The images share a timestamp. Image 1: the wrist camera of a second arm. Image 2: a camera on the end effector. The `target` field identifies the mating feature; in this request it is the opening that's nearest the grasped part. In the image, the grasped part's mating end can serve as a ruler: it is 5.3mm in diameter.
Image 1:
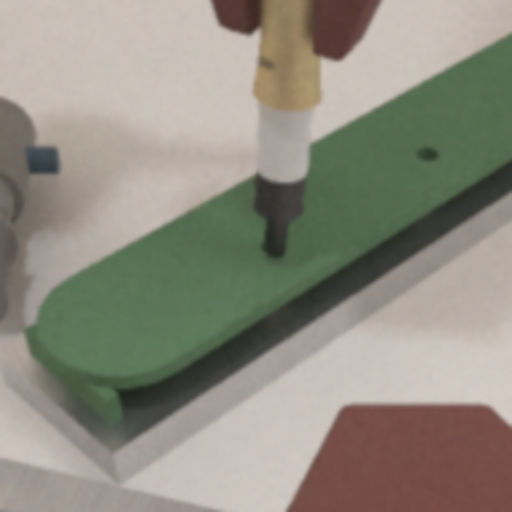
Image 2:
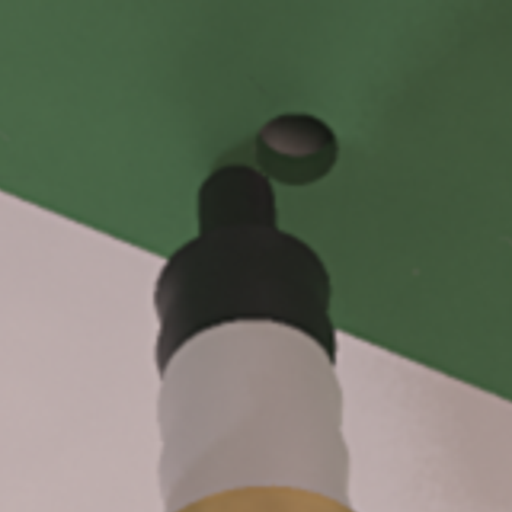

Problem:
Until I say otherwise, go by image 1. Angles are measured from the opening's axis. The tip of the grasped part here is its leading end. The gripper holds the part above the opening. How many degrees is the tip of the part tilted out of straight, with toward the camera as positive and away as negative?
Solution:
+4°
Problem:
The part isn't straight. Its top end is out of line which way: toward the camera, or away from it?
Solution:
away
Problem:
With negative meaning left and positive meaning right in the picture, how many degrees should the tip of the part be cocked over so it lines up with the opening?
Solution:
4°
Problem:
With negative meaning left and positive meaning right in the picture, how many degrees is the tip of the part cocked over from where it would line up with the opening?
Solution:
-4°
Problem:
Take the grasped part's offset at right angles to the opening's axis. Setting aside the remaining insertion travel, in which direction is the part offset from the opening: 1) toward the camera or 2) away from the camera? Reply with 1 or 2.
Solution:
1
